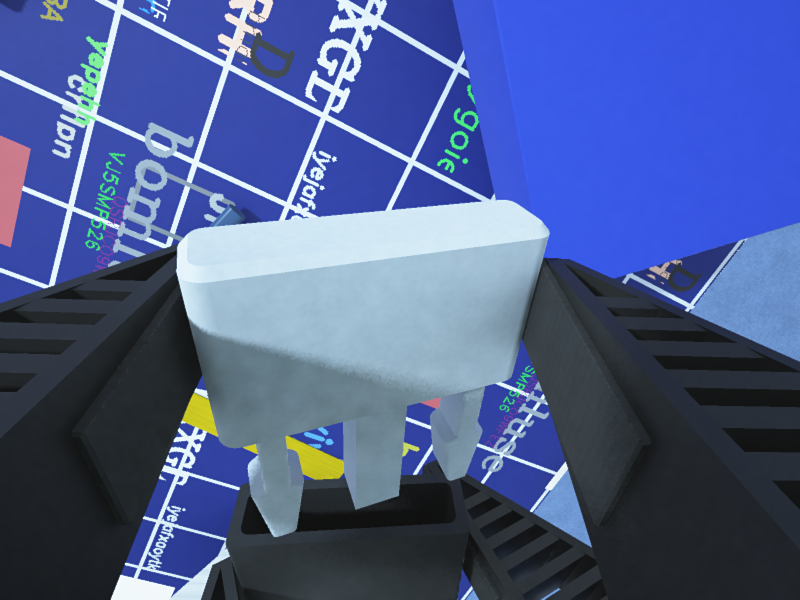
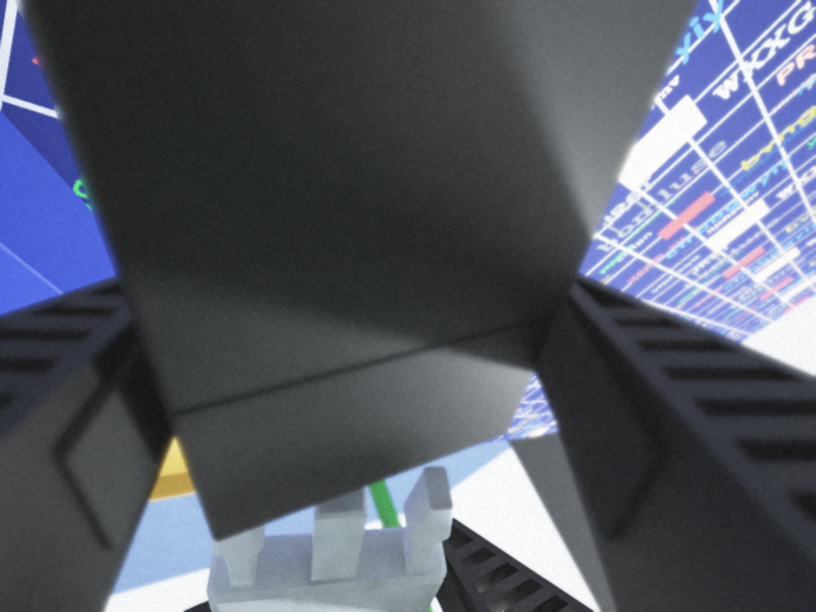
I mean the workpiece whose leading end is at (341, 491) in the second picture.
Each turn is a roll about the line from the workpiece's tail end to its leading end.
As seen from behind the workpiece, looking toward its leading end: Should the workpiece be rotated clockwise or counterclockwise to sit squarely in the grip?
clockwise

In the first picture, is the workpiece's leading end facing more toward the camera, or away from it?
away
